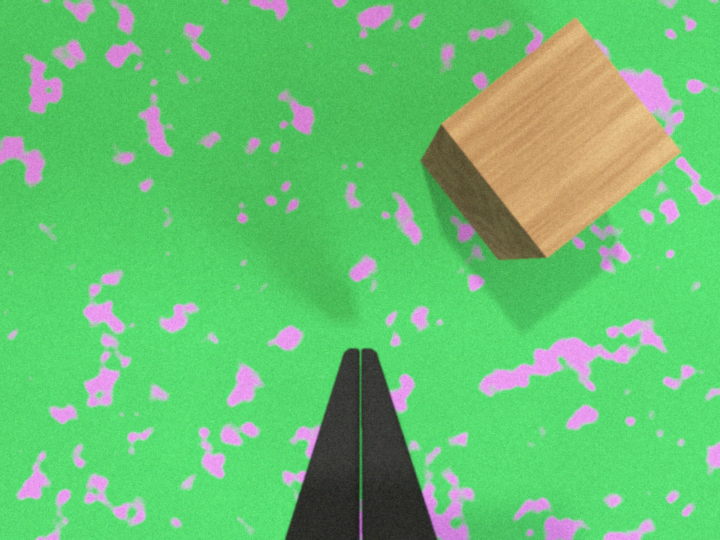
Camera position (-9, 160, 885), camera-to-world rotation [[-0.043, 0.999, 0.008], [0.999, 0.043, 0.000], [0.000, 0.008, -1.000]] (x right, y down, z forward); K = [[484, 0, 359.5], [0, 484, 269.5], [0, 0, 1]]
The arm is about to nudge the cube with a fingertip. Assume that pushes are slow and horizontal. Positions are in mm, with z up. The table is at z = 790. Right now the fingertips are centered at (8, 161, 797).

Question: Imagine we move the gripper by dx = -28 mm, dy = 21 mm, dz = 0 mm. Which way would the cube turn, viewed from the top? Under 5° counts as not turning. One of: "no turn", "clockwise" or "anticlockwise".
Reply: no turn
